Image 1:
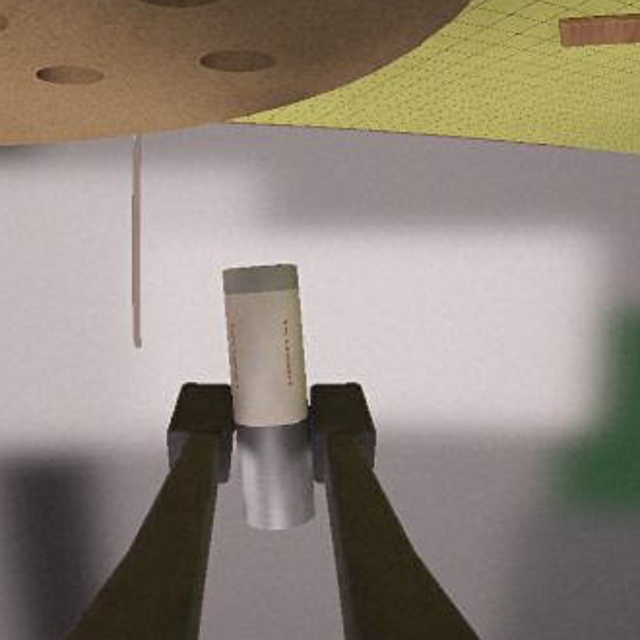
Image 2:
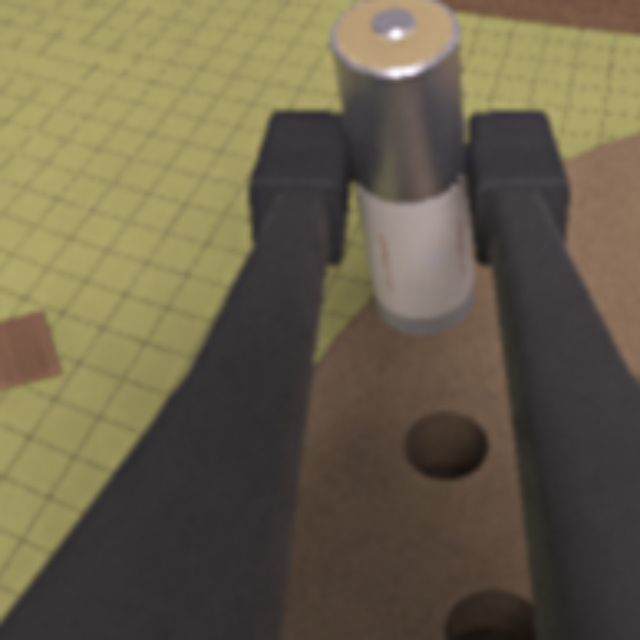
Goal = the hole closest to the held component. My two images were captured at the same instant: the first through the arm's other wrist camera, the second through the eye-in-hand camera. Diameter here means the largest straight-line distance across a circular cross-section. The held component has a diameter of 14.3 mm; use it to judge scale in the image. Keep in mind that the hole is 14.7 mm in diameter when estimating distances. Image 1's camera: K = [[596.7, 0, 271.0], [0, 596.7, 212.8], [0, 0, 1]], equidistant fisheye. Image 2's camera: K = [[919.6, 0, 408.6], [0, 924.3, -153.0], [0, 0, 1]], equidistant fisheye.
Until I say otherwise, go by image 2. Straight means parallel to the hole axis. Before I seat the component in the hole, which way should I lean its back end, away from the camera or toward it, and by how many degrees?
Away from the camera, by 4 degrees.
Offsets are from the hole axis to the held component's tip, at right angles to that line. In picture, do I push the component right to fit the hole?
Yes
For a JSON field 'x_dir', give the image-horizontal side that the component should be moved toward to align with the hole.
right
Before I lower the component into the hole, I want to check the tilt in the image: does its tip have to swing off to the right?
No
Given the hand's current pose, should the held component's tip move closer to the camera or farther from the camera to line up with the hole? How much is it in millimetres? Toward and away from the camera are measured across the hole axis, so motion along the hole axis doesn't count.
3 mm closer
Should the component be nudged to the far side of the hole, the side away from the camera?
No
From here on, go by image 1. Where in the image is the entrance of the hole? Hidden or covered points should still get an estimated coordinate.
(238,61)
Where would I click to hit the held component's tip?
(259,266)
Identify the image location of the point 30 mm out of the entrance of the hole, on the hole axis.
(236,219)
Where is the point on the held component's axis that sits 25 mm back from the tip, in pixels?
(269,396)
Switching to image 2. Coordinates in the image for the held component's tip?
(424,297)
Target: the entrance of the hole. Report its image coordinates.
(446,445)
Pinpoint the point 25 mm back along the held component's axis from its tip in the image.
(411,183)
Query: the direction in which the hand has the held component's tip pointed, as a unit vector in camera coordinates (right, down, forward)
[0.08, 0.89, 0.45]
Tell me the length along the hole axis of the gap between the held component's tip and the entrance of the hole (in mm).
39
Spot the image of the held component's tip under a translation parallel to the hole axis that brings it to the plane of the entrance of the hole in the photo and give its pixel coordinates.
(422,431)
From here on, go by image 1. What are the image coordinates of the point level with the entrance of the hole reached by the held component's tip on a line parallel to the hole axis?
(259,66)
